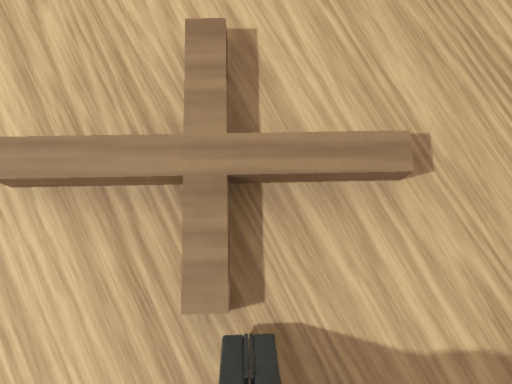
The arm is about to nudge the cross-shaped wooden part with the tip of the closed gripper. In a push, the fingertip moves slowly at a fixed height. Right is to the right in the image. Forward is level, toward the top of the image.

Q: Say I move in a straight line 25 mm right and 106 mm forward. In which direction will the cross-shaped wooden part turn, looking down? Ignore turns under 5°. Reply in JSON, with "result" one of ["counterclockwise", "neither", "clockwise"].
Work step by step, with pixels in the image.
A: The push goes from (249, 355) to (316, 55).
In the image, it goes mostly up.
The center of mass is at (206, 159).
The push's line passes right of the center of mass.
Pushing up, right of the center of mass, turns it counterclockwise.
Answer: {"result": "counterclockwise"}

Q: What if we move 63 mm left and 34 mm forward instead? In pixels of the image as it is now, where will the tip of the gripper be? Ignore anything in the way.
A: (61, 247)

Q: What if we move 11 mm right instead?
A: (284, 355)

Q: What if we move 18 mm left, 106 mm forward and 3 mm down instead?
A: (201, 57)
